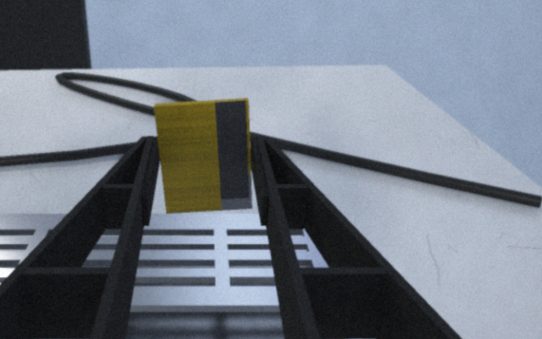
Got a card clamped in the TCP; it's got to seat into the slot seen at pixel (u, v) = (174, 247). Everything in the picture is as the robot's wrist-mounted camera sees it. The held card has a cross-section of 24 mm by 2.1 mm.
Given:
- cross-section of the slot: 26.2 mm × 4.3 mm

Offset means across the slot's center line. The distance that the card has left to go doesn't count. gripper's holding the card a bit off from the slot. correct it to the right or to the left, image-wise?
to the left

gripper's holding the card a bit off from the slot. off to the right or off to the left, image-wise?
to the right

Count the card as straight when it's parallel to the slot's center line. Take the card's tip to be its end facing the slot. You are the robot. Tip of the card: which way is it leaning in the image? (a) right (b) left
a

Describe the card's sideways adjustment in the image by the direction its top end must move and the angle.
Right, 4°

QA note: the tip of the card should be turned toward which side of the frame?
Left

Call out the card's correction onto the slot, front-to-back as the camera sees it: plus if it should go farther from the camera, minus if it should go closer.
+15 mm
